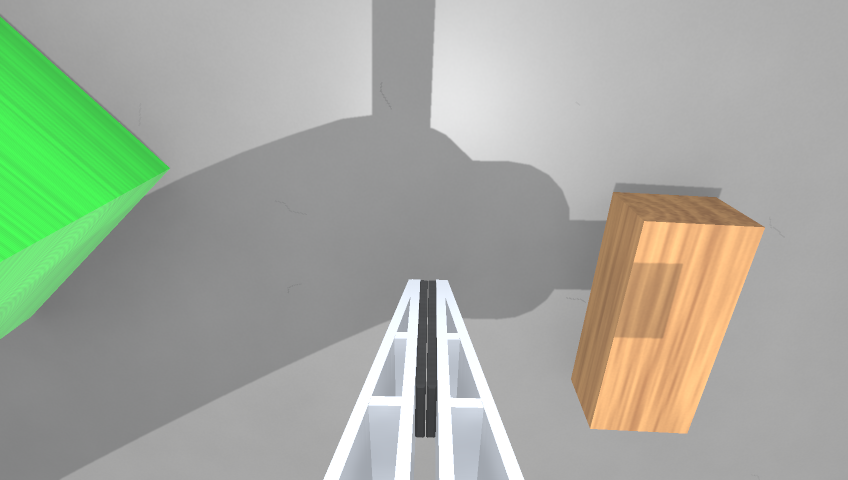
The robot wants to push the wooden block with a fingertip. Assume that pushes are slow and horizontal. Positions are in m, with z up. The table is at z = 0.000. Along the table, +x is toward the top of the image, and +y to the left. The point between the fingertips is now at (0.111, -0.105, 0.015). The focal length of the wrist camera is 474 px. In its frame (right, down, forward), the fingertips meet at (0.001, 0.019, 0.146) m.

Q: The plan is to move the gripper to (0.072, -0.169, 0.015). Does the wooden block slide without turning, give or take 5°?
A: No.

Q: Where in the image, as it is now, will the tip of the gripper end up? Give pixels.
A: (614, 401)

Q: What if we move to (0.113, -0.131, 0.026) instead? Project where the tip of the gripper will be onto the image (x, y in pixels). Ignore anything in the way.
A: (518, 318)
